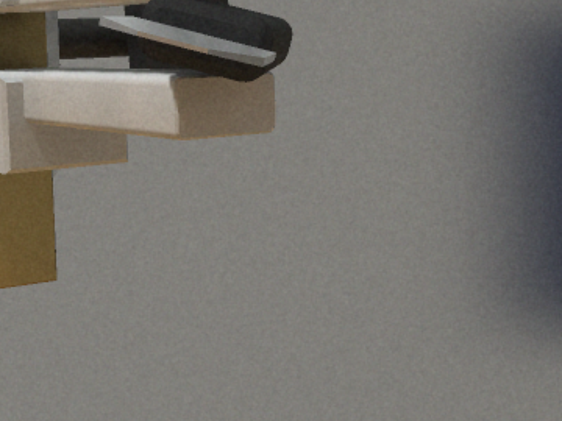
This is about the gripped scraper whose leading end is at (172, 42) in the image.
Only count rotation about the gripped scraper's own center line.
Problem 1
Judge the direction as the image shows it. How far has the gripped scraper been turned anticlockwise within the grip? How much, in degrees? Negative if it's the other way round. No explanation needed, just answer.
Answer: -16
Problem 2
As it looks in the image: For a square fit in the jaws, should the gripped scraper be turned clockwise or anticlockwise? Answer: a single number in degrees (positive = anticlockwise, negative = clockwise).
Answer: 16
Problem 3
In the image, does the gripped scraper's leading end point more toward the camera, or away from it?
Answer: toward
